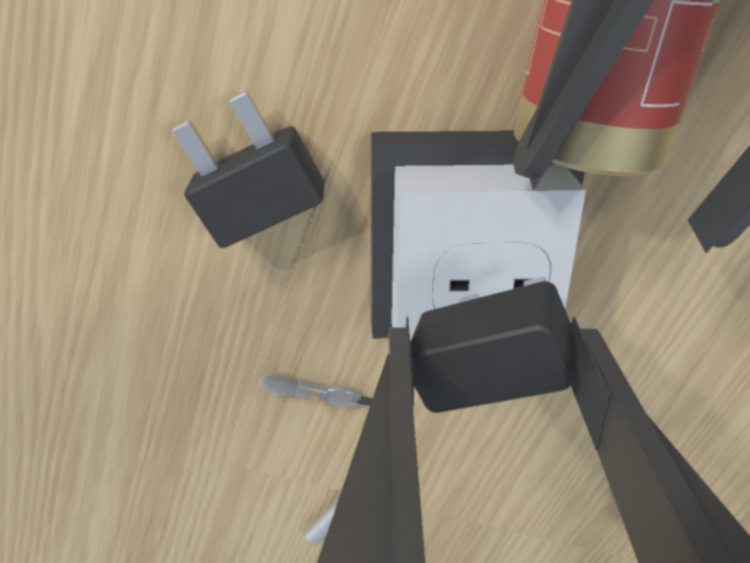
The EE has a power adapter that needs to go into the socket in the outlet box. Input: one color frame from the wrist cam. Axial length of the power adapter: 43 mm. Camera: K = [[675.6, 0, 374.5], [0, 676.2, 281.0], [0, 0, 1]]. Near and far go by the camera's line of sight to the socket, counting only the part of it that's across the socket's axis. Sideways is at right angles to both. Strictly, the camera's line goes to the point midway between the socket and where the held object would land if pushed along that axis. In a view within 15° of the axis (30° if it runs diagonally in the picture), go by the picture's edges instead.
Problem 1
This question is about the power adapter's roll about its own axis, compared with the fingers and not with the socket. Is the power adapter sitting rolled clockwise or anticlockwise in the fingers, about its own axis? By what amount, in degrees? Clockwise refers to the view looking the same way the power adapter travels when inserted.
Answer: Anticlockwise, 27 degrees

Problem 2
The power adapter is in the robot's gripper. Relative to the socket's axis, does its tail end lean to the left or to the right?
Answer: Left

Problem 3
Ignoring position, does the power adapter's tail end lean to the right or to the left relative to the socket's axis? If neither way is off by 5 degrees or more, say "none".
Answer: Left

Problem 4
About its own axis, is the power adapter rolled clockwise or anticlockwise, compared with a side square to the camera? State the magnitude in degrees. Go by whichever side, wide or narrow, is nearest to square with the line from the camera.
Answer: Anticlockwise, 32 degrees

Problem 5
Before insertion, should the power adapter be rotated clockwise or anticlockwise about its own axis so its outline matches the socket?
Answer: Clockwise

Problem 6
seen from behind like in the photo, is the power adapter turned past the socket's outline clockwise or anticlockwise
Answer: anticlockwise

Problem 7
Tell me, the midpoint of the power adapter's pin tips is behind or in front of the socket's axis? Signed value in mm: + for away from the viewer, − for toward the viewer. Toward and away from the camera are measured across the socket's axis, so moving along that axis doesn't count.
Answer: -6

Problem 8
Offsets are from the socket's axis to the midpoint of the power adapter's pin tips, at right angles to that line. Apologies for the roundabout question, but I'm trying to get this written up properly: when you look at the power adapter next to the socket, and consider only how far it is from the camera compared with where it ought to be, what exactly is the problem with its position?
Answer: It's too close to the camera

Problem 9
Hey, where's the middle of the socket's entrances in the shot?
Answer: (491, 284)

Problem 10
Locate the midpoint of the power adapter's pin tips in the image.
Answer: (503, 291)

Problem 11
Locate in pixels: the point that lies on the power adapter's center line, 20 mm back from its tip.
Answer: (494, 326)

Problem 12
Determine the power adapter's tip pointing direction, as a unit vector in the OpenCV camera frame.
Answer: [0.28, -0.50, 0.82]

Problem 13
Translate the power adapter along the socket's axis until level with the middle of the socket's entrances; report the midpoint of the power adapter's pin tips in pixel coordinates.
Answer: (494, 268)

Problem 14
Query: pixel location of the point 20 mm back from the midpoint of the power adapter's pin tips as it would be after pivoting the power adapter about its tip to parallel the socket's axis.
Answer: (517, 326)
